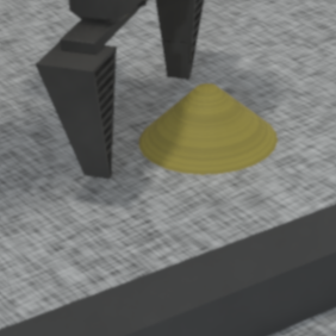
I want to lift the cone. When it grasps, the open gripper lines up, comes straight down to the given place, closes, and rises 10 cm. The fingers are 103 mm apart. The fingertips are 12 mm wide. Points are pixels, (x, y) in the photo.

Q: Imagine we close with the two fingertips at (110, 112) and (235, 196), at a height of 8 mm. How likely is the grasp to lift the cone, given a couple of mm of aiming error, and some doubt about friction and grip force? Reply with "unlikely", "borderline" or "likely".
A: unlikely
